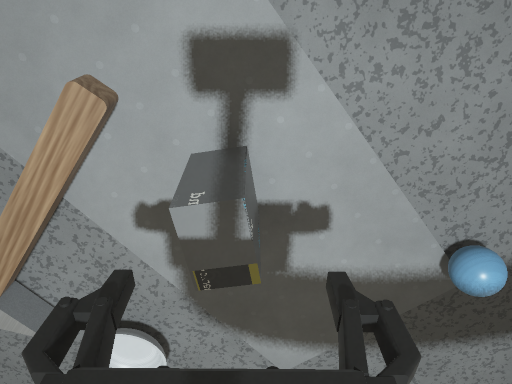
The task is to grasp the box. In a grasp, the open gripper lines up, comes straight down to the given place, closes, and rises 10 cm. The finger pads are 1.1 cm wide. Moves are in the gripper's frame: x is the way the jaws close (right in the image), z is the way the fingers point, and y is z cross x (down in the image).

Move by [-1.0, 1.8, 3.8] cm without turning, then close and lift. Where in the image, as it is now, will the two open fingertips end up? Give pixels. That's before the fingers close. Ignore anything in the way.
[140, 255] and [295, 256]

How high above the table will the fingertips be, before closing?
8.3 cm

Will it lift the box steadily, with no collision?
No.

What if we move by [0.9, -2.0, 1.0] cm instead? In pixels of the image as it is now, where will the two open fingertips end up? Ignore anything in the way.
[152, 231] and [346, 234]

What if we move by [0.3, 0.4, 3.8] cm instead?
[160, 237] and [319, 238]

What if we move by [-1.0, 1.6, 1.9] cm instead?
[131, 275] and [299, 277]

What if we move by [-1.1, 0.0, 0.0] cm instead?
[110, 277] and [303, 279]
